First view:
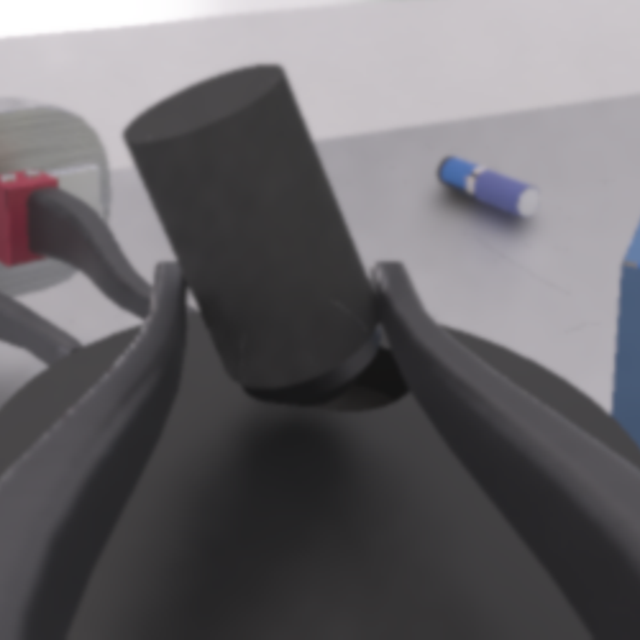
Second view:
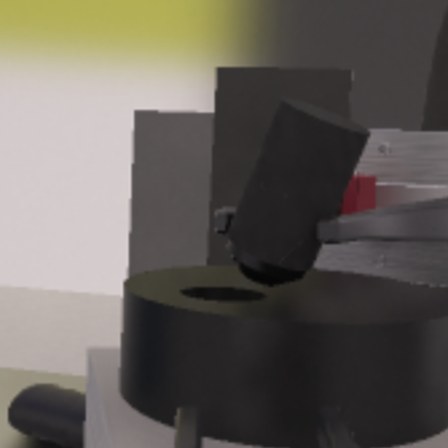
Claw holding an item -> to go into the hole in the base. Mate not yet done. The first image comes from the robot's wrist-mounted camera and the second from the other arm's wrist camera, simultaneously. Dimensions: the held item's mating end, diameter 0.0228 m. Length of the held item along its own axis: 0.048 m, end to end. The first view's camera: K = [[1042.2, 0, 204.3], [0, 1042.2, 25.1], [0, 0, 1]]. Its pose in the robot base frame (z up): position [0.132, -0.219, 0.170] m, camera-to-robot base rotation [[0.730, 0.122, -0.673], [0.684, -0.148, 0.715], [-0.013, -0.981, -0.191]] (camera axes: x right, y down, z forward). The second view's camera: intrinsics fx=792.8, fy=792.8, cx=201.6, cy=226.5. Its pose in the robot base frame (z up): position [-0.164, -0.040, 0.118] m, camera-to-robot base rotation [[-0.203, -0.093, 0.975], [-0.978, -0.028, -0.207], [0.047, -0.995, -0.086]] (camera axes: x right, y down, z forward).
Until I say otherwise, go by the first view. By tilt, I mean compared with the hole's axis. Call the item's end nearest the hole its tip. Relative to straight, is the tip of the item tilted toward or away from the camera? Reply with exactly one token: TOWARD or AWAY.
AWAY
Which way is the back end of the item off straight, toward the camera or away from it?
Toward the camera, by 2.9°.
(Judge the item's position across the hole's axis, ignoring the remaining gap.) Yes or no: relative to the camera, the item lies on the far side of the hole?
No
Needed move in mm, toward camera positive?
-11 mm
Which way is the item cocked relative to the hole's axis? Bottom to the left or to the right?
right
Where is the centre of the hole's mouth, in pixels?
(341, 372)
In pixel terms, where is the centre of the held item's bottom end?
(322, 384)
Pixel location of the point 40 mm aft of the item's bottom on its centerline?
(223, 150)
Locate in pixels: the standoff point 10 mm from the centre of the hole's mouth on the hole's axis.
(342, 315)
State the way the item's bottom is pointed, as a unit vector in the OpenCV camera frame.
[0.38, 0.91, 0.18]
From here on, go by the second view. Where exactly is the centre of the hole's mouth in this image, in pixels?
(223, 293)
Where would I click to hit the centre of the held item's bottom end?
(258, 277)
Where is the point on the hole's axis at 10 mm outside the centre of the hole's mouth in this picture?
(225, 257)
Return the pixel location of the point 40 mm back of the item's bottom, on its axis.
(313, 143)
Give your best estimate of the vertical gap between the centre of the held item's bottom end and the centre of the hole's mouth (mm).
4 mm
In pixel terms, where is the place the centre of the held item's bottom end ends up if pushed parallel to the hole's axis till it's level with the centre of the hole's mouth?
(257, 291)
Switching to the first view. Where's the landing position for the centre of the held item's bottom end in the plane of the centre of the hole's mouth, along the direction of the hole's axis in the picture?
(322, 408)
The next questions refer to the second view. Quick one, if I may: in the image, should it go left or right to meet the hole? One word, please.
left
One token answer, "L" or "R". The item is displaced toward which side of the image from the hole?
R
